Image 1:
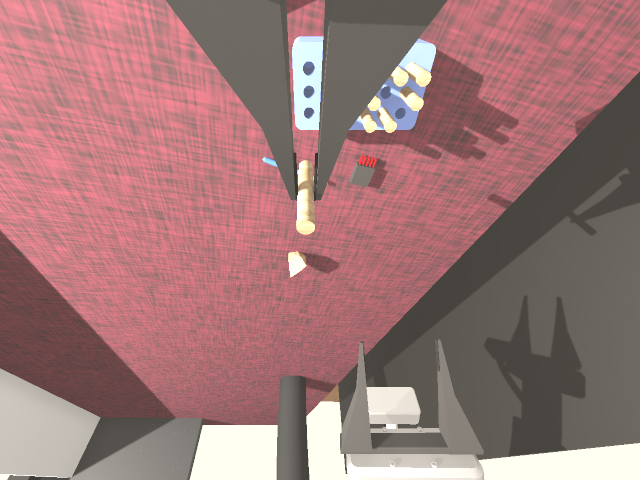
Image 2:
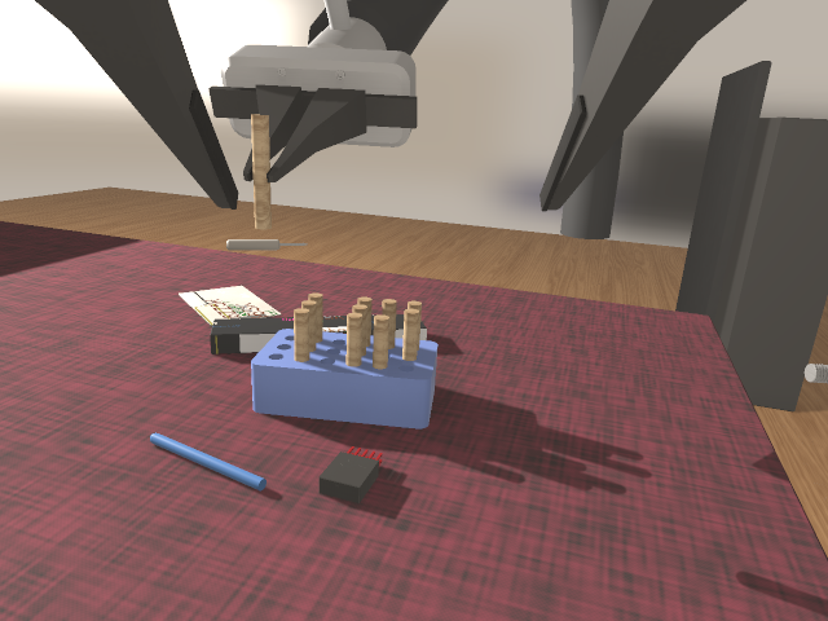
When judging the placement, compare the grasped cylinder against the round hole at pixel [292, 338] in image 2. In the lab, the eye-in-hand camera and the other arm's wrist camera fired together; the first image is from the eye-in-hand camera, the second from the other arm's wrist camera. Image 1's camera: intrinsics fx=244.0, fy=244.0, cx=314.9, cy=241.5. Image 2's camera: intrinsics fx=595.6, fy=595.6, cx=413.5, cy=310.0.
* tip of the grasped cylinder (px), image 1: (305, 166)
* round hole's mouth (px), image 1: (308, 68)
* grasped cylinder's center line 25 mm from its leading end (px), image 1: (305, 191)
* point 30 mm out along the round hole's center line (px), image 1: (309, 79)
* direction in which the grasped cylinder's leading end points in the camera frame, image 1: [-0.03, -0.71, 0.70]
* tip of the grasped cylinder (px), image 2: (263, 227)
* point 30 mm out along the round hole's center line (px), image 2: (291, 287)
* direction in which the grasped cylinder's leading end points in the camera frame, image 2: [-0.05, 0.95, 0.32]
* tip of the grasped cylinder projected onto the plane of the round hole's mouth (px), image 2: (267, 360)
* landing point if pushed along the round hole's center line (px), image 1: (305, 122)
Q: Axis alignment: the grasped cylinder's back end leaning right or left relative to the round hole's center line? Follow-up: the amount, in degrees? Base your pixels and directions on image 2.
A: 0.0°
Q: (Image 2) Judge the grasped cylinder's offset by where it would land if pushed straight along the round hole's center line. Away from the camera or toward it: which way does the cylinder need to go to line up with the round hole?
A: away
